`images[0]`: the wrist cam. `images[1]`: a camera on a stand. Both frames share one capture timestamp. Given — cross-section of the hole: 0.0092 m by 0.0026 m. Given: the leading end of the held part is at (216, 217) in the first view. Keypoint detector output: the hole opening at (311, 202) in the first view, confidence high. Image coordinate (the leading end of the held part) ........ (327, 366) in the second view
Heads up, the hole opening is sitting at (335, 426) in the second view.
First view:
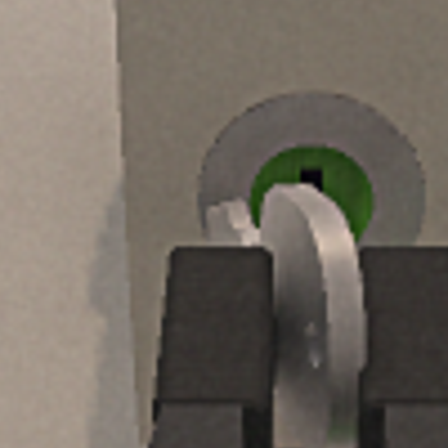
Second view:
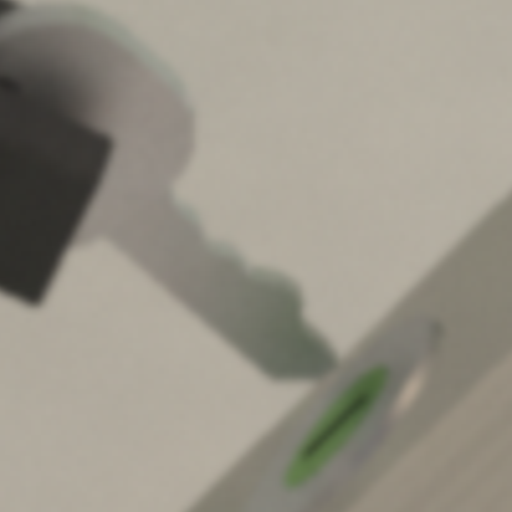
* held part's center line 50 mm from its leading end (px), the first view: (342, 355)
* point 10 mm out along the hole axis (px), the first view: (311, 237)
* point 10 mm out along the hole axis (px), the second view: (255, 361)
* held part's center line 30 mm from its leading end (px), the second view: (119, 187)
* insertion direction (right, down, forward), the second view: [0.77, 0.61, 0.18]
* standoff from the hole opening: 1.9 mm
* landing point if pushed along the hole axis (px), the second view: (342, 379)
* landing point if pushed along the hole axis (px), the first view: (217, 211)

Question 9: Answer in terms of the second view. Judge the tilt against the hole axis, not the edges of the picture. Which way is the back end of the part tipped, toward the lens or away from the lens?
Toward the lens

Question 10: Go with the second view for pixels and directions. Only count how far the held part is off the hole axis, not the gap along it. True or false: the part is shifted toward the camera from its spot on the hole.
False

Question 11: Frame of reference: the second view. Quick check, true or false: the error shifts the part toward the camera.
False

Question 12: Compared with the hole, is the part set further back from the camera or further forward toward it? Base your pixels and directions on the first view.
Further back
